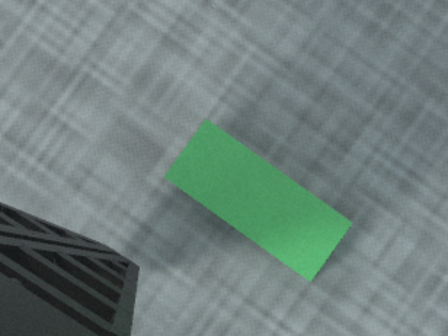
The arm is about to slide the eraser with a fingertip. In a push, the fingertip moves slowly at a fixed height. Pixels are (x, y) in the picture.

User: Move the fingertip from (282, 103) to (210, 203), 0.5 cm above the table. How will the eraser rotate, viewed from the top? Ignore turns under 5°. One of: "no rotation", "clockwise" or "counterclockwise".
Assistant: counterclockwise
